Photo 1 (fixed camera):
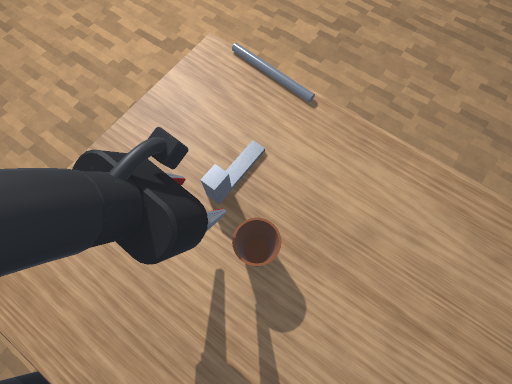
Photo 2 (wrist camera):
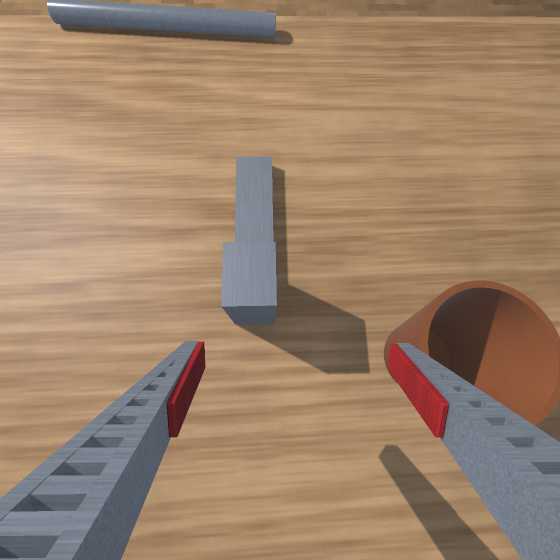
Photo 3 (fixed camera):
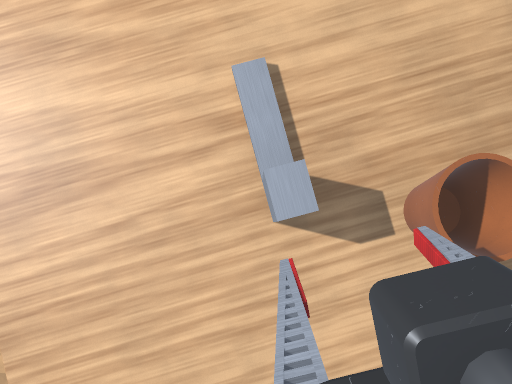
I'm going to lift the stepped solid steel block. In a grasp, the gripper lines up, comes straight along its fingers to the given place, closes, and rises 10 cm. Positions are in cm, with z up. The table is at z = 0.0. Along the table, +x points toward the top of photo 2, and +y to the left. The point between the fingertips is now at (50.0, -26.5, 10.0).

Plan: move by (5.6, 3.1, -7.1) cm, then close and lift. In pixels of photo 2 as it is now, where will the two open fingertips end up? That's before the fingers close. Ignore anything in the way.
(183, 265) and (289, 267)

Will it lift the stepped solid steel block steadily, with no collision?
Yes.
